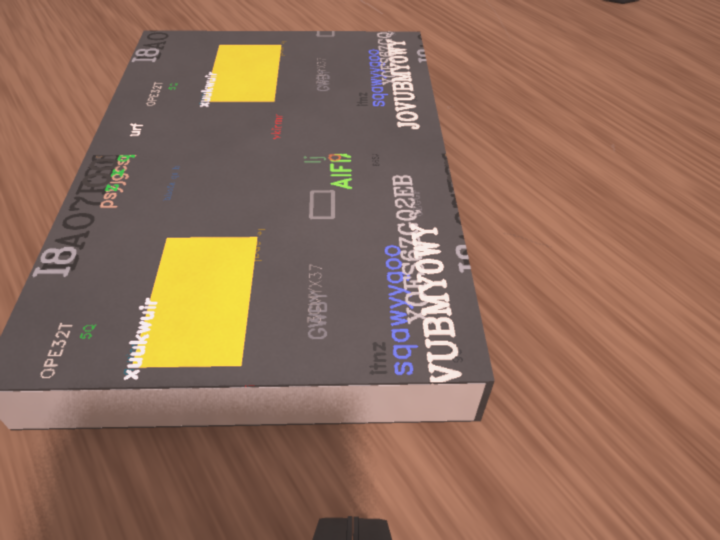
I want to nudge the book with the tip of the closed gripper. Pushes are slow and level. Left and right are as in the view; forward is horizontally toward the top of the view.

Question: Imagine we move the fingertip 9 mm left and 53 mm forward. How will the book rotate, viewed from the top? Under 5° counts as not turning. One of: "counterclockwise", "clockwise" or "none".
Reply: none

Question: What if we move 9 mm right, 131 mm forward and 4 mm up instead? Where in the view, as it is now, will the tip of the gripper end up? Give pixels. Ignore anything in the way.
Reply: (380, 148)
